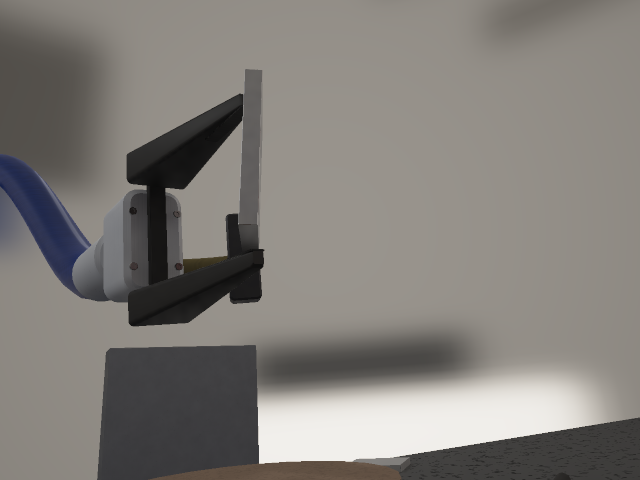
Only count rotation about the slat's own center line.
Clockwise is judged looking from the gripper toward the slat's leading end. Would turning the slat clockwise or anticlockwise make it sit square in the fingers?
clockwise
